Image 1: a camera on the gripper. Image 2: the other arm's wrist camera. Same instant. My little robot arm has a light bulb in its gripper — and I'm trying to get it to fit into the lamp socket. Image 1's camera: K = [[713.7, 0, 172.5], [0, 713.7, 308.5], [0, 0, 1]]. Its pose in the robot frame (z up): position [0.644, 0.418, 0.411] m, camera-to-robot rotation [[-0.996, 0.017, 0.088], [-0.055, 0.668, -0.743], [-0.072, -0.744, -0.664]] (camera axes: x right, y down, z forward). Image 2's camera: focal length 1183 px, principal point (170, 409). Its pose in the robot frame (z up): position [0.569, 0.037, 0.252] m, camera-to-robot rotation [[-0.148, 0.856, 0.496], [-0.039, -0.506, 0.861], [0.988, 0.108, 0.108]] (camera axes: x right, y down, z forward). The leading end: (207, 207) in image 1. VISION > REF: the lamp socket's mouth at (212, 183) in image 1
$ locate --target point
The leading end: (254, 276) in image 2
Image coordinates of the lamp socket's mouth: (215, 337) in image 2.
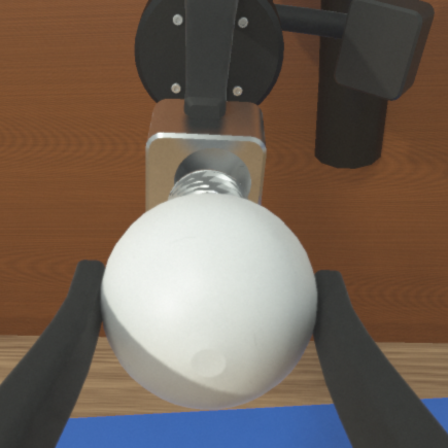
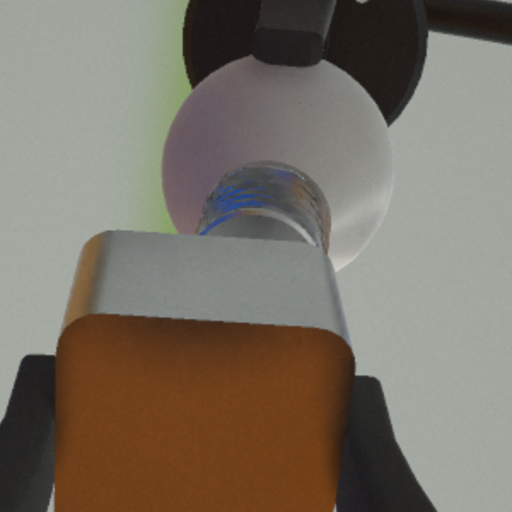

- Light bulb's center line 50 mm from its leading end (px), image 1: (207, 286)
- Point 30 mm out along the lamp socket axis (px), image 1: (210, 229)
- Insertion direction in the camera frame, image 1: [0.06, -0.62, 0.79]
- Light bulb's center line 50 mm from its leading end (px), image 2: (274, 182)
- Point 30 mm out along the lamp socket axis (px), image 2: (214, 263)
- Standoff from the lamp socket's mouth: 28.9 mm
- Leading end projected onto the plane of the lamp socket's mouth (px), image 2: (260, 348)
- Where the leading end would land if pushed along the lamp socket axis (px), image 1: (209, 164)
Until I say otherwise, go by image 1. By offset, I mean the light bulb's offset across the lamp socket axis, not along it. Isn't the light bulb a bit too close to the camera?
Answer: Yes
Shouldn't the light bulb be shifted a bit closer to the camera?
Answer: No
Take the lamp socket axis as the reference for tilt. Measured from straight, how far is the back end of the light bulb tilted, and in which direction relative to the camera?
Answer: 6.8°, toward the camera
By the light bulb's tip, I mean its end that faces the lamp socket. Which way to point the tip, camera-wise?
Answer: Toward the camera.
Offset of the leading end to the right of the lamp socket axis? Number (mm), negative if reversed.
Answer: -1.3
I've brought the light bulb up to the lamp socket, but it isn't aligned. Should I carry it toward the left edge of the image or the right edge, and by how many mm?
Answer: The right edge, 1.3 mm
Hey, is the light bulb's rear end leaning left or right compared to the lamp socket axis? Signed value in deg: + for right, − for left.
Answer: 1.1
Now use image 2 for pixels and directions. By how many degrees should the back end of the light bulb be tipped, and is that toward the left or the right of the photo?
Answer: 6.9°, toward the left.
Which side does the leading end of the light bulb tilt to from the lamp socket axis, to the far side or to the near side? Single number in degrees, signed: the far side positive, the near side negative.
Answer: 0.1
